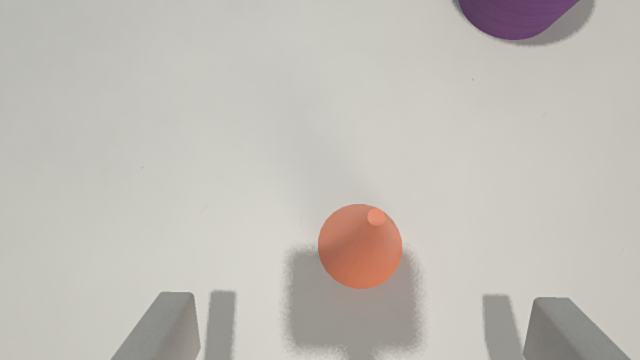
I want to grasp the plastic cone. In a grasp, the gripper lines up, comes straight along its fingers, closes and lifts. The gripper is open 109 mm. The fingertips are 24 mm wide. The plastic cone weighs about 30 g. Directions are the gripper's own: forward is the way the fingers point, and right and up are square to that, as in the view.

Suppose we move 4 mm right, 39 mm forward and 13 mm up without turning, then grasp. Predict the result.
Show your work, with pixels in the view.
Open fingertips: (236, 234) and (496, 236)
Their height above the table: 22 mm
Way in: clear.
The fingers overlap it by 30 mm from their tips.
Width at the pads: 28 mm
Once gripped, the pads press on it about 20° from head-on.
Weight: about 30 g
Center of mass: (363, 239)
The pads can hold that.
Answer: It's held firmly, and lifts cleanly.
